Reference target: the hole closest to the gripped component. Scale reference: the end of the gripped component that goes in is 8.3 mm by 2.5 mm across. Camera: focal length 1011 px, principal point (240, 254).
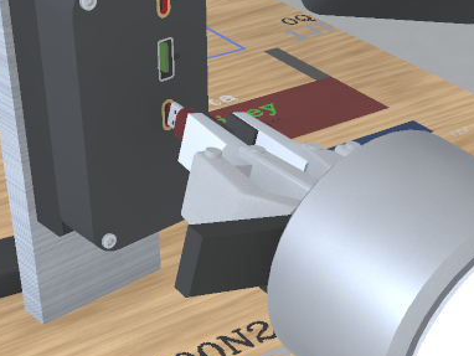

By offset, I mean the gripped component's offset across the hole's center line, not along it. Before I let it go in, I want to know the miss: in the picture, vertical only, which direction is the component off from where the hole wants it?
Up
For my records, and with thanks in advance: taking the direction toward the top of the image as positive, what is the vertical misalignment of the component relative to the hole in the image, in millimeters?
+0.9 mm
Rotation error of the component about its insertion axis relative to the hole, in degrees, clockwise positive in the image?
+14
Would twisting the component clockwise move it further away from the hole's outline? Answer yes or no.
Yes
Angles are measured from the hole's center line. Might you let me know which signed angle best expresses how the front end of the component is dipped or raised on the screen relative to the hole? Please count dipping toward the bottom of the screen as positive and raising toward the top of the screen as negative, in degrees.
-6°
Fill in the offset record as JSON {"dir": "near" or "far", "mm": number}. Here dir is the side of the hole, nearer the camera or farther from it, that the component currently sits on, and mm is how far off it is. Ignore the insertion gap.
{"dir": "near", "mm": 1.4}
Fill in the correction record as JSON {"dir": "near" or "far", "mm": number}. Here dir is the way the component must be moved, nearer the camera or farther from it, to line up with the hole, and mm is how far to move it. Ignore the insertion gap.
{"dir": "far", "mm": 1.4}
